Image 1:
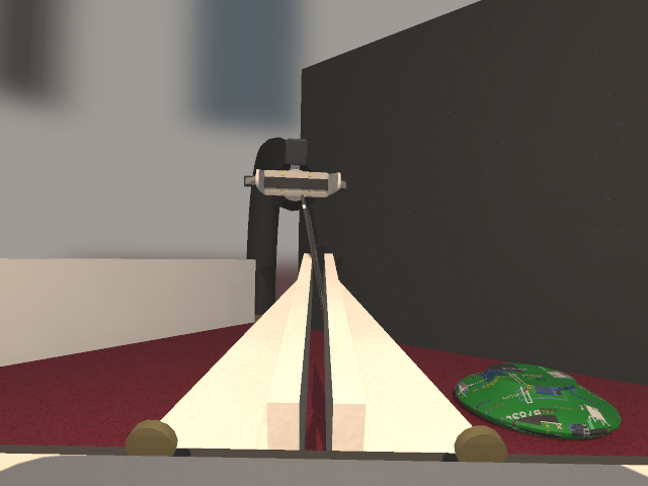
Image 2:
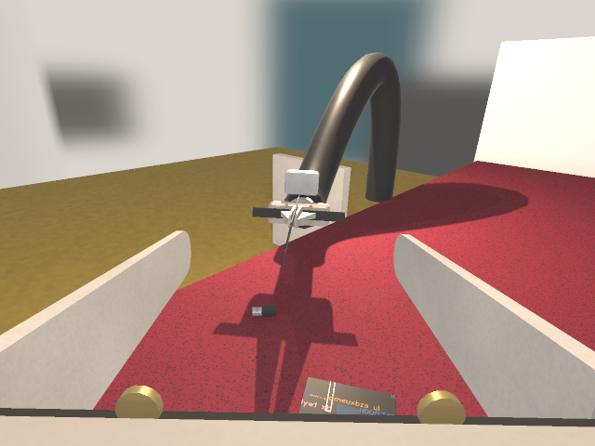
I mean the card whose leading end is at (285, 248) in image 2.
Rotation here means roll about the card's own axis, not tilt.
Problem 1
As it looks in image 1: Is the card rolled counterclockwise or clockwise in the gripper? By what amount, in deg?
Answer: Counterclockwise, 11.0°

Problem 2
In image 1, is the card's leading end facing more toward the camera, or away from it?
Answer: Away

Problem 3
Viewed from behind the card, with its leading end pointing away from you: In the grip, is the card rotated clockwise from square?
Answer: No

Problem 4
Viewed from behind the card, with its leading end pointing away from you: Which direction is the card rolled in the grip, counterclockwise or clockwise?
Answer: Counterclockwise

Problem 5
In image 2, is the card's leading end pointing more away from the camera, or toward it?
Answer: Toward
